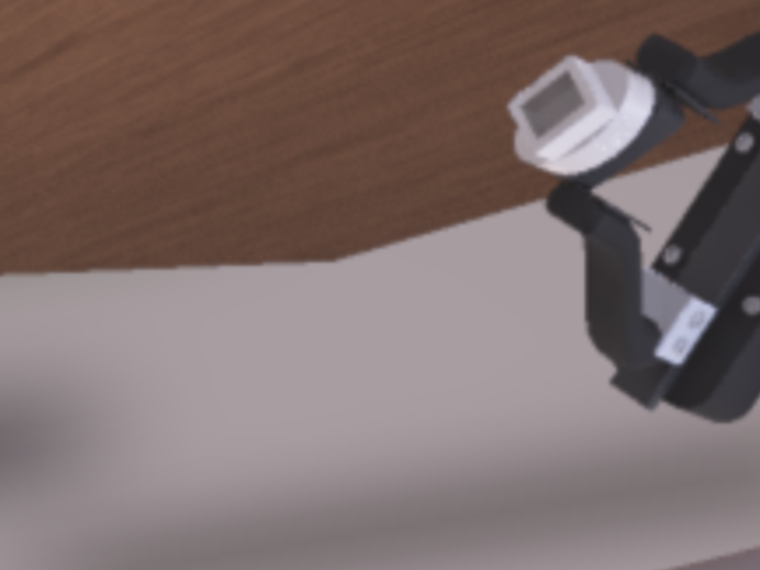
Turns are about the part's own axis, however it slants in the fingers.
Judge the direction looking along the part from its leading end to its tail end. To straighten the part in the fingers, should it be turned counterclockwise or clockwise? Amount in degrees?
counterclockwise, 27.2 degrees
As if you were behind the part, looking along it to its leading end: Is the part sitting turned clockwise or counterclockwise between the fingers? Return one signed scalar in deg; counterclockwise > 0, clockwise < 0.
+27.2
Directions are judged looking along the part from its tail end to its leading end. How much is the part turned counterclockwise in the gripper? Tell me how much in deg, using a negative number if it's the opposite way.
+27.2
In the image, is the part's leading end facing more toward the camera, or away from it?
toward
